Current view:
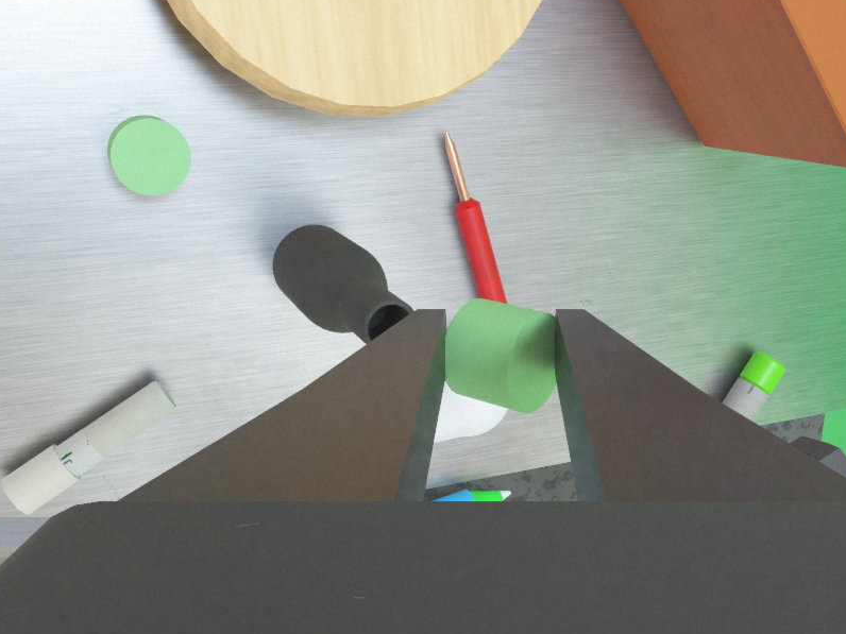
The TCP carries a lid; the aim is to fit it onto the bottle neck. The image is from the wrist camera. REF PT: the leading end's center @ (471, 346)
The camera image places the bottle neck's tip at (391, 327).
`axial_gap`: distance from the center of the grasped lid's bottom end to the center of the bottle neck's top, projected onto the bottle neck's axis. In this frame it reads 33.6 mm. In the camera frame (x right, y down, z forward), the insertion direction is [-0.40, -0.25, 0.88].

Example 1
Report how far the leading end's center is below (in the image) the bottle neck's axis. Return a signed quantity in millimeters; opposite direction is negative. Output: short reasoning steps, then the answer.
Leading end at (471, 346), bottle neck at (391, 327)
Gap along the axis ≈ 33.6 mm
Pushed straight on, it lands at (411, 304)
Its miss has a component of 20.7 px up in the image
Scale that way ≈ 4.62 px/mm
Offset = 20.7 / 4.62 = 4.5 mm
Final answer: -4.5
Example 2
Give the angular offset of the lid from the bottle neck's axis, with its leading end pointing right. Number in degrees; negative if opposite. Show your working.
Leading end at (471, 346)
10 mm back along its center line: (517, 358)
If it were straight, that would be at (493, 362)
The difference has a component of 27.8 px right
At about 5.34 px/mm, that's 27.8 / 5.34 = 5.2 mm
Its rear end leans asin(5.2 / 10) = 31° that way, so its leading end points left
Final answer: -31
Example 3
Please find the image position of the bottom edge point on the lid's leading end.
(470, 393)
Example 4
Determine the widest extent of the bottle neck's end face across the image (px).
58
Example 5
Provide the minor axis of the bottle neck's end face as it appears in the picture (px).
53
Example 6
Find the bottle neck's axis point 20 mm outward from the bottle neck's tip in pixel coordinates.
(422, 353)
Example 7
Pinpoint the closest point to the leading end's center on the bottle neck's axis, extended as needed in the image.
(447, 373)
